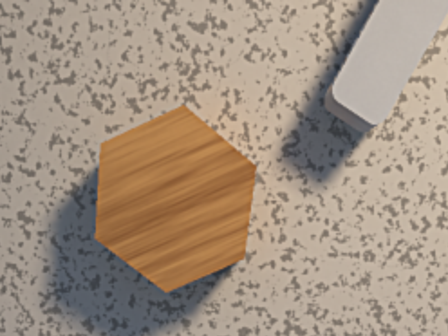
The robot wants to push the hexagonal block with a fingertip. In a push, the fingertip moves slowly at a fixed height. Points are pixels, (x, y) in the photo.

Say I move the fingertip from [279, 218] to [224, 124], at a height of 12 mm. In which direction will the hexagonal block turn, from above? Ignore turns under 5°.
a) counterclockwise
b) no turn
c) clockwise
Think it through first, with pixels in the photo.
In the photo, it goes mostly up.
The center of mass is at [176, 204].
The push's line passes right of the center of mass.
Pushing up, right of the center of mass, turns it counterclockwise.
Answer: a
